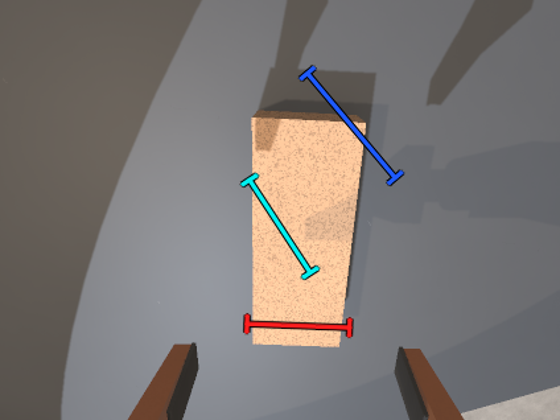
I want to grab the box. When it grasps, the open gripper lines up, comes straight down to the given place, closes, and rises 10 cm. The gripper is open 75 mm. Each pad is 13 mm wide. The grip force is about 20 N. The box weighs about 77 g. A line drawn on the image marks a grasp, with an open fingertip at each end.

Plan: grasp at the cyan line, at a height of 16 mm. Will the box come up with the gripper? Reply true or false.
false
